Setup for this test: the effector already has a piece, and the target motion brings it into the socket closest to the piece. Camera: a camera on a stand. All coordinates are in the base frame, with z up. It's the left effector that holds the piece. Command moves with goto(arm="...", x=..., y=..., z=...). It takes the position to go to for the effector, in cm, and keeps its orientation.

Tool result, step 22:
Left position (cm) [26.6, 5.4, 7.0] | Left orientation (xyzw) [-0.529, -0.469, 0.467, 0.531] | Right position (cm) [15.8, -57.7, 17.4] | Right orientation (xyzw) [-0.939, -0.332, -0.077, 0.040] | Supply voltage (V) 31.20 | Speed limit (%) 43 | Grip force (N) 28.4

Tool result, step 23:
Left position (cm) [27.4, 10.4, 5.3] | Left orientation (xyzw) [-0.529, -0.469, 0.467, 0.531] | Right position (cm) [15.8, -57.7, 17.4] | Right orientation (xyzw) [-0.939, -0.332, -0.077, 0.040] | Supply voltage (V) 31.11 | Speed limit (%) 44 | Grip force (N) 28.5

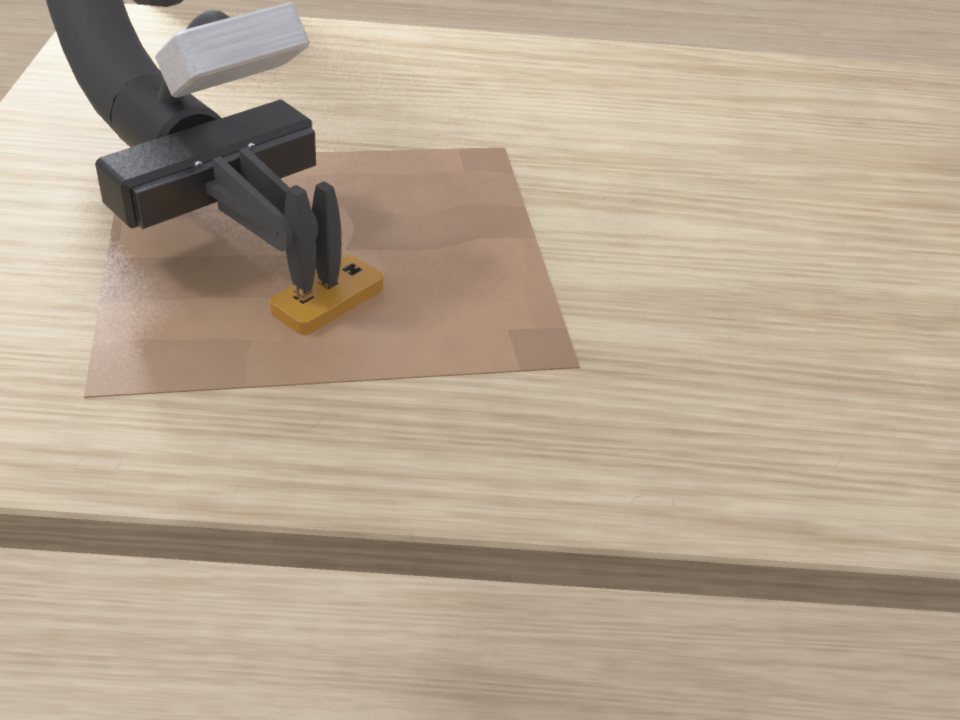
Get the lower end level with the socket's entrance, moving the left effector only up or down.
goto(arm="left", x=27.4, y=10.4, z=5.3)

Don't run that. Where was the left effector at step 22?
[26.6, 5.4, 7.0]

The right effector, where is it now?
[15.8, -57.7, 17.4]

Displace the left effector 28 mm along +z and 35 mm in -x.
goto(arm="left", x=23.9, y=10.4, z=8.1)
